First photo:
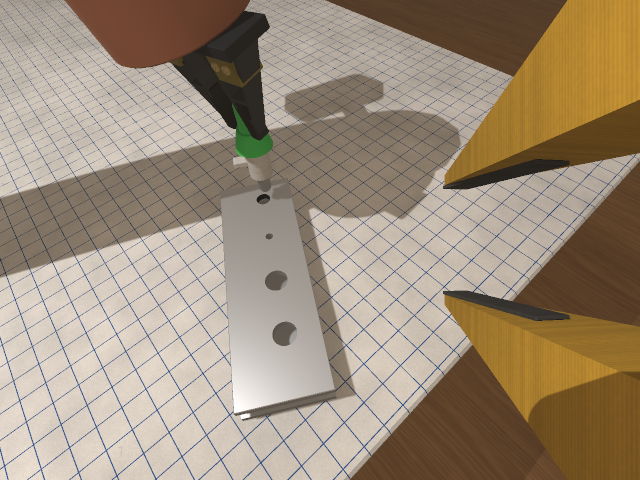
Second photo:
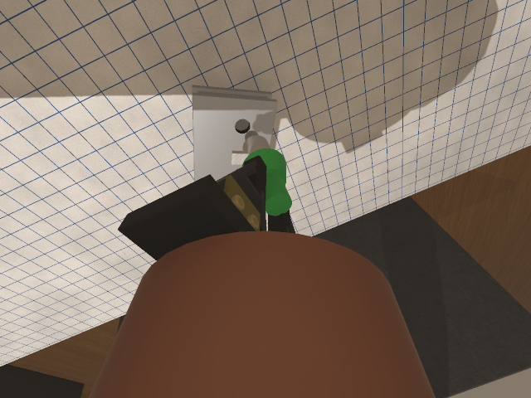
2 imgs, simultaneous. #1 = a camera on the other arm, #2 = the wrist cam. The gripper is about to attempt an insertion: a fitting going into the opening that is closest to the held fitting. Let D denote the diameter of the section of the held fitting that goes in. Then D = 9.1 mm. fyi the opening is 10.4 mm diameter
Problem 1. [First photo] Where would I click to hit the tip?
(265, 188)
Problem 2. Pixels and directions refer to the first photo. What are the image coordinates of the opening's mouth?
(263, 199)
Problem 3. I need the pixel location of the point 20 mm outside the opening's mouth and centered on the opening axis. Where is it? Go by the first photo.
(257, 179)
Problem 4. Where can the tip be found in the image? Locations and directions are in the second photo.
(251, 135)
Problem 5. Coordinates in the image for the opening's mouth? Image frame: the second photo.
(242, 126)
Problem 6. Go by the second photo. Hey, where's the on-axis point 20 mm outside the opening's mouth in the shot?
(247, 140)
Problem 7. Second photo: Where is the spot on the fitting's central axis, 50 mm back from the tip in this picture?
(268, 180)
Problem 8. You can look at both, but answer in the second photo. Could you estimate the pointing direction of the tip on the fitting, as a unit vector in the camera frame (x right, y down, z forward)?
[-0.22, -0.63, 0.75]
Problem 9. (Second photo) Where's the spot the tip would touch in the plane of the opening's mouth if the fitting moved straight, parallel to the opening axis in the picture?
(248, 128)
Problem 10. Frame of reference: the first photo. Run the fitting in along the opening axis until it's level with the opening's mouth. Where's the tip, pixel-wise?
(268, 199)
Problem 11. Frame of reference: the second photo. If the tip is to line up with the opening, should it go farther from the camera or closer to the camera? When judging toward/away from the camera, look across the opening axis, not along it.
closer
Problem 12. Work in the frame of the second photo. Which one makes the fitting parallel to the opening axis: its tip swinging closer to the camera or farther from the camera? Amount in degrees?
0 degrees
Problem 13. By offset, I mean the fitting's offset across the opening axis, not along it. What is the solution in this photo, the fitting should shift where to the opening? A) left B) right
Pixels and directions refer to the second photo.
A
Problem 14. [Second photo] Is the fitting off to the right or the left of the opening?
It's off to the right.
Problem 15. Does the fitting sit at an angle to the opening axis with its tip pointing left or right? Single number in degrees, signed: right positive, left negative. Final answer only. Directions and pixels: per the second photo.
0
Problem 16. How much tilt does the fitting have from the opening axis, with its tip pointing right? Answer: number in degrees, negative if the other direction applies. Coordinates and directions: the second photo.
0
